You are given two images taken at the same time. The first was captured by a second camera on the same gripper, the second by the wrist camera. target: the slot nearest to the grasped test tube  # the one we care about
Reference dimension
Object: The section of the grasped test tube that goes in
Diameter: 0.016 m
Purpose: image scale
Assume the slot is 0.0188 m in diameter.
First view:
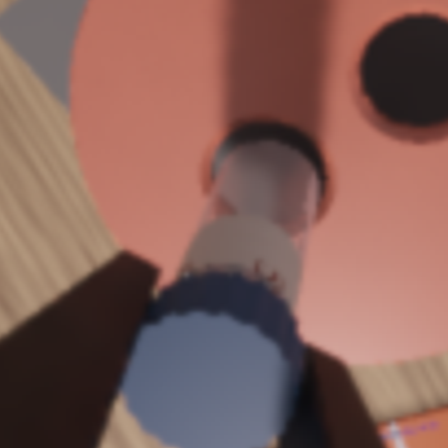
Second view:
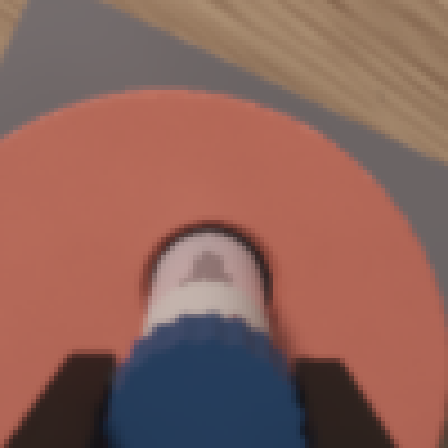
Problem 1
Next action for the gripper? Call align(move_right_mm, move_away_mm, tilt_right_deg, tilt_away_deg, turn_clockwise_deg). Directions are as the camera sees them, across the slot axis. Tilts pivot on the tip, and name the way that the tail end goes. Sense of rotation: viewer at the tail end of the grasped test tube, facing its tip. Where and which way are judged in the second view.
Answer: align(0.5, 0.9, 0, 0, 0)
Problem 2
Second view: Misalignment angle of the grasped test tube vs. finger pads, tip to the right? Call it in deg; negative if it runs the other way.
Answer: 0
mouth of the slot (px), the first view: [268, 179]
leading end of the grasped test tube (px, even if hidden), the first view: [268, 185]
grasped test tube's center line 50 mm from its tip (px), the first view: [211, 373]
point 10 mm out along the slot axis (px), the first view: [259, 207]
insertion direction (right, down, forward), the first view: [0.09, -0.43, 0.90]
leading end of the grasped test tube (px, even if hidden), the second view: [207, 284]
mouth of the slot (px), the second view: [211, 290]
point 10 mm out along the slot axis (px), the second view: [211, 310]
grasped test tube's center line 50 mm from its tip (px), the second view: [204, 423]
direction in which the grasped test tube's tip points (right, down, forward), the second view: [0.01, -0.13, 0.99]
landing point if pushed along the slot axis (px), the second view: [207, 284]
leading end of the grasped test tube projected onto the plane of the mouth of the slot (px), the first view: [268, 185]
